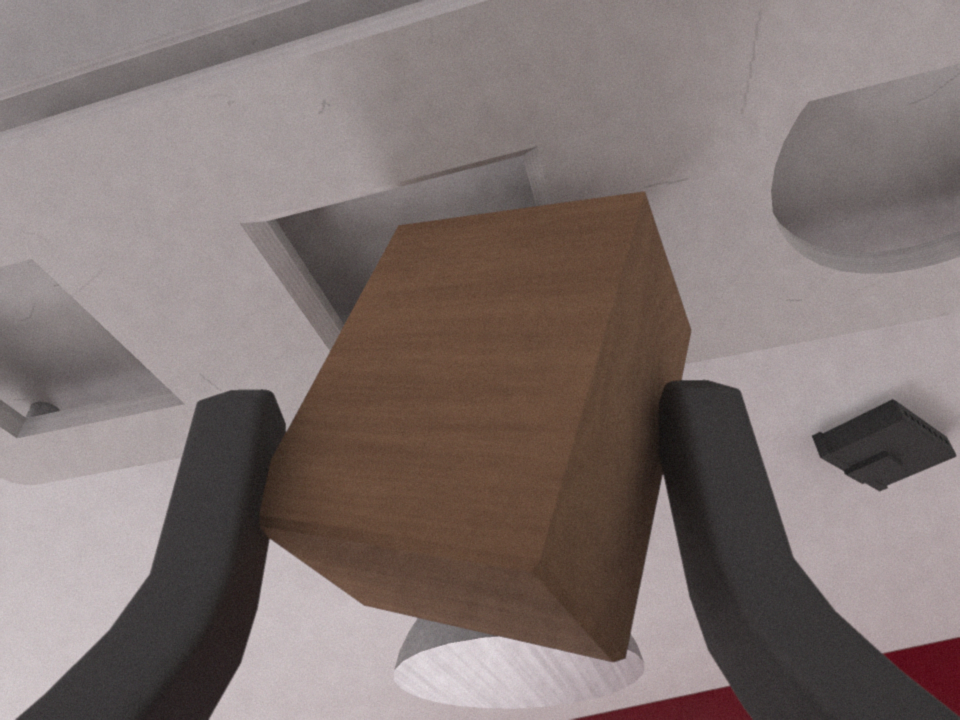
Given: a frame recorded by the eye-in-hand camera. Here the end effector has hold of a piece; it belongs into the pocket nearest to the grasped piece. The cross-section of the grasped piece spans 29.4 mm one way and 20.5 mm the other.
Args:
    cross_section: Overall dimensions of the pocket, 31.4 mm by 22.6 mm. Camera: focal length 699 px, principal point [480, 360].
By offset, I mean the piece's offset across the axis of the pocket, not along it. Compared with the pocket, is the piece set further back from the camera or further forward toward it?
Further forward

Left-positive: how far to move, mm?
14.8 mm

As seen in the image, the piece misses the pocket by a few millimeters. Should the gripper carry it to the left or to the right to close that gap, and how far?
To the left, 14.8 mm

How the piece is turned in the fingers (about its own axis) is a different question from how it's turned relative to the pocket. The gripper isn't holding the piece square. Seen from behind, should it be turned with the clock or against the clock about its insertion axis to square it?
It should be turned with the clock.

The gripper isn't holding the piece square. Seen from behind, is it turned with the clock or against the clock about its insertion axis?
It's turned against the clock.

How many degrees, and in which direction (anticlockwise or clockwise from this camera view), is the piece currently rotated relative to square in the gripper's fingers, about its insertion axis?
26°, anticlockwise

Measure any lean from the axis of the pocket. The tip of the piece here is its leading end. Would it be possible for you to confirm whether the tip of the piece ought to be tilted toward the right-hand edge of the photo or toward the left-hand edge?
It ought to be tilted toward the left-hand edge.

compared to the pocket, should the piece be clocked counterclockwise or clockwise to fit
clockwise

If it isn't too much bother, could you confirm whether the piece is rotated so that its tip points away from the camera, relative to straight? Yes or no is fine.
No

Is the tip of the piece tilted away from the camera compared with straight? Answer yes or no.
no
